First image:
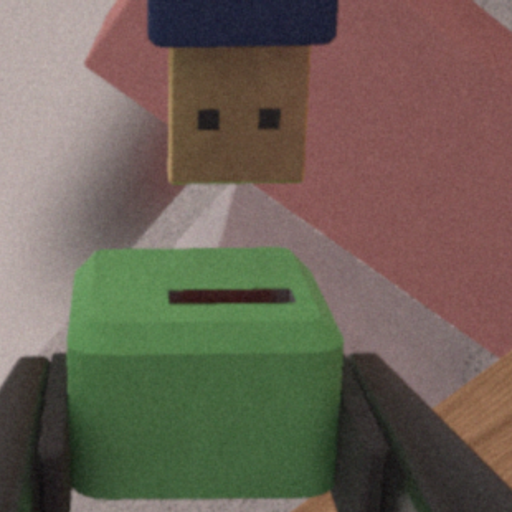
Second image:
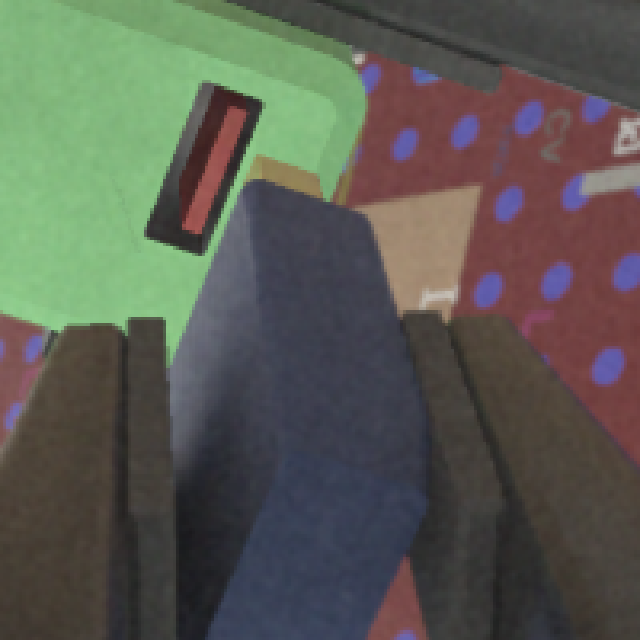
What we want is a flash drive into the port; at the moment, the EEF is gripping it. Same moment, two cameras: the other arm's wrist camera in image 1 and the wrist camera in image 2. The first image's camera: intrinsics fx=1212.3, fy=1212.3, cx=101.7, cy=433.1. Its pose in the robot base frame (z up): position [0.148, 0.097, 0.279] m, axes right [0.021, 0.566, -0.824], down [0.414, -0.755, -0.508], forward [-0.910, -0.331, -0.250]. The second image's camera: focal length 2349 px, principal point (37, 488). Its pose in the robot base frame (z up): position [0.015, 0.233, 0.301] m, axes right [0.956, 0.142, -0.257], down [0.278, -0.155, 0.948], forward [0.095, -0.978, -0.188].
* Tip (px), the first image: (234, 178)
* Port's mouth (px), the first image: (230, 296)
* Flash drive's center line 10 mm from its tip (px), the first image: (238, 64)
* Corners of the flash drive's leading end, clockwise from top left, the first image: (167, 174), (297, 172), (304, 183), (169, 185)
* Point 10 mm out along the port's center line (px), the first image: (233, 194)
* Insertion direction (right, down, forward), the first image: [0.02, 0.91, 0.41]
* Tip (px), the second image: (254, 245)
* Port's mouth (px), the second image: (203, 170)
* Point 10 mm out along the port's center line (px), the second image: (207, 214)
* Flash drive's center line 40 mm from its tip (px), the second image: (294, 503)
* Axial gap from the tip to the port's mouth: 12 mm
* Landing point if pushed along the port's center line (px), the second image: (246, 188)
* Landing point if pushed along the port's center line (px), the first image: (231, 307)
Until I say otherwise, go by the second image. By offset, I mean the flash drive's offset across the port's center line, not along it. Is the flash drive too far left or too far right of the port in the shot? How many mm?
Right, 3 mm
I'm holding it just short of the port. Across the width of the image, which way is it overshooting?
To the right.
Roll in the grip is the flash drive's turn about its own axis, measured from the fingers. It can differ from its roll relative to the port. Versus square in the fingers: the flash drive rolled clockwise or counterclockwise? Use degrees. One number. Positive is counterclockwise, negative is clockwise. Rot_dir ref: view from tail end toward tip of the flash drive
-21.2
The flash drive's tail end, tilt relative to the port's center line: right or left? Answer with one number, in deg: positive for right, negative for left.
0.0
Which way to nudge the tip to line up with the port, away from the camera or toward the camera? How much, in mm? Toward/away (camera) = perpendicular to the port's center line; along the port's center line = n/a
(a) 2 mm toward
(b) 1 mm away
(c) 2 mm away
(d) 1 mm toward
a
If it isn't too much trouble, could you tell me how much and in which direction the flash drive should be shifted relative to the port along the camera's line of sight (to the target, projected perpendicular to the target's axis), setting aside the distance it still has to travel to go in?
2 mm toward the camera
